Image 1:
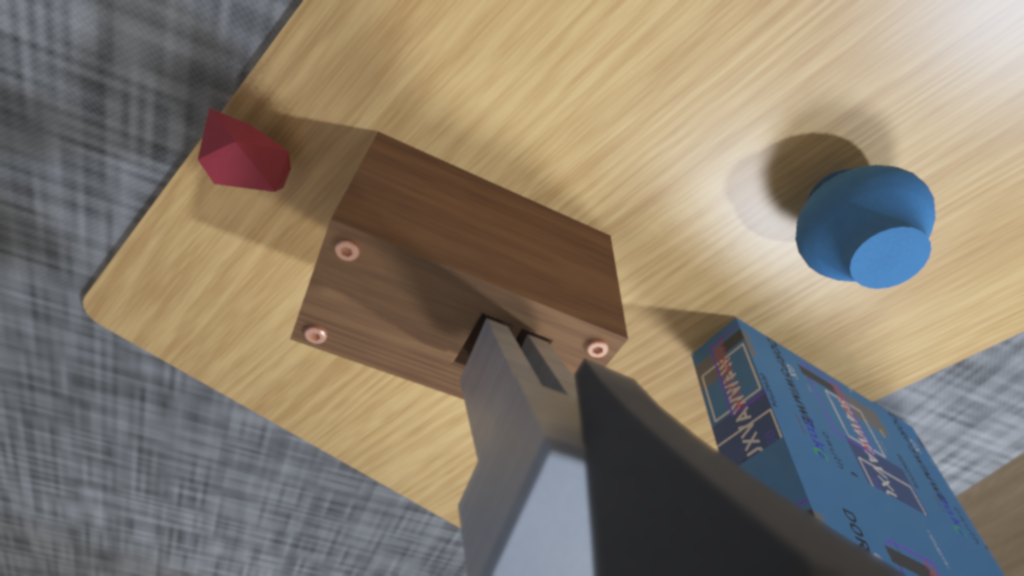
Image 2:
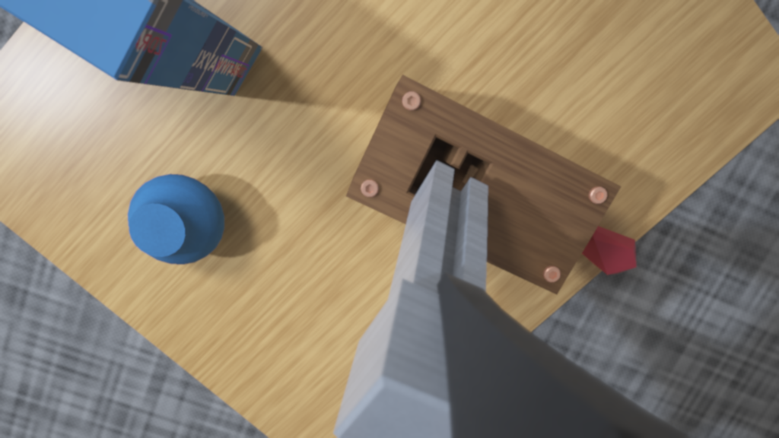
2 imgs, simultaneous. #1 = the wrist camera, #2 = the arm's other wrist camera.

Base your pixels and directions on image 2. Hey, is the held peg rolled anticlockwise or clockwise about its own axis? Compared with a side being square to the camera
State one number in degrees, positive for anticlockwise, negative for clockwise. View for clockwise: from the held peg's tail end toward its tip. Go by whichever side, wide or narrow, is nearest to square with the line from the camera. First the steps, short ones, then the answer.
Across its tip, its midline runs from x=426, y=181 to x=471, y=203
Square to the camera, that would run from x=423, y=189 to x=474, y=195
So it's rolled about 22° clockwise
So: -22
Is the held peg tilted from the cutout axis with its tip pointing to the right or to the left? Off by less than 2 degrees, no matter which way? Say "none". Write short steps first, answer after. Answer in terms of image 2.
Tip at x=448, y=192
50 mm back along its center line: x=430, y=329
If it were straight, that would be at x=490, y=237
The difference has a component of 51.2 px to the left
At about 5.12 px/mm, that's 51.2 / 5.12 = 10.0 mm
Its tail end leans asin(10.0 / 50) = 12° that way, so its tip points to the right
So: right
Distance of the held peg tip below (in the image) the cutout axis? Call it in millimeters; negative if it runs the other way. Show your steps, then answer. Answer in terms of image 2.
Tip at x=448, y=192, cutout at x=449, y=178
Gap along the axis ≈ 6.1 mm
Pushed straight in, it lands at x=445, y=189
Its miss has a component of 10.9 px toward the bottom of the picture
Scale that way ≈ 3.29 px/mm
Offset = 10.9 / 3.29 = 3.3 mm
So: 3.3
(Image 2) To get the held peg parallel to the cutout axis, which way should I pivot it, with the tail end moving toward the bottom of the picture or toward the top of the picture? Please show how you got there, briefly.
Tip at x=448, y=192
50 mm back along its center line: x=430, y=329
If it were straight, that would be at x=490, y=237
The difference has a component of 101.8 px toward the bottom of the picture
At about 4.85 px/mm, that's 101.8 / 4.85 = 21.0 mm
Its tail end leans asin(21.0 / 50) = 25° that way, so its tip points toward the top of the picture
So: up
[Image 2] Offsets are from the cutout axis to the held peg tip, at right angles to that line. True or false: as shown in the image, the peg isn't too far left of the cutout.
False
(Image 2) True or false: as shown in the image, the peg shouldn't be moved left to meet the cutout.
True
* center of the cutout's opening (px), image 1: x=500, y=352
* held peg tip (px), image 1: x=503, y=359
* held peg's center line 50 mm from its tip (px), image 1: x=550, y=460
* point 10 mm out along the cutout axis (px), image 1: x=498, y=381
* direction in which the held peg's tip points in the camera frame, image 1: [-0.17, -0.21, 0.96]
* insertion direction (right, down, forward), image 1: [0.03, -0.61, 0.79]
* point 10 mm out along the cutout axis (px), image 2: x=455, y=182
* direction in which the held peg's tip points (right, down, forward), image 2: [0.17, -0.61, 0.77]
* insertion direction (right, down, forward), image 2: [-0.03, -0.23, 0.97]
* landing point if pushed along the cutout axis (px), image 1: x=504, y=342
